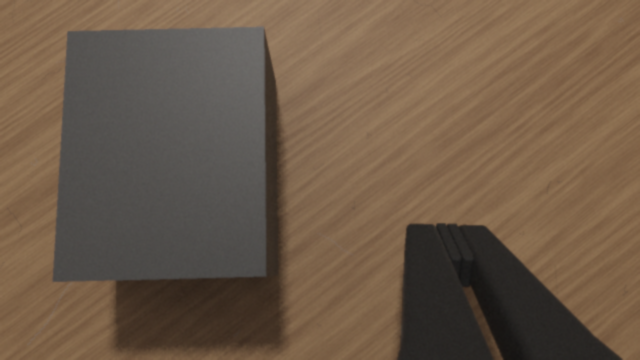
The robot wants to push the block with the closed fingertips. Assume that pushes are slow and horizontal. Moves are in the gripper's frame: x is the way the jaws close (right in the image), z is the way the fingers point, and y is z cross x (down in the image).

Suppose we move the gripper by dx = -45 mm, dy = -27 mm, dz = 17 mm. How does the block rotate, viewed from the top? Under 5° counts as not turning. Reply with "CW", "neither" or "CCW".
CCW

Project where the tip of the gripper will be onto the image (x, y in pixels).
(244, 90)
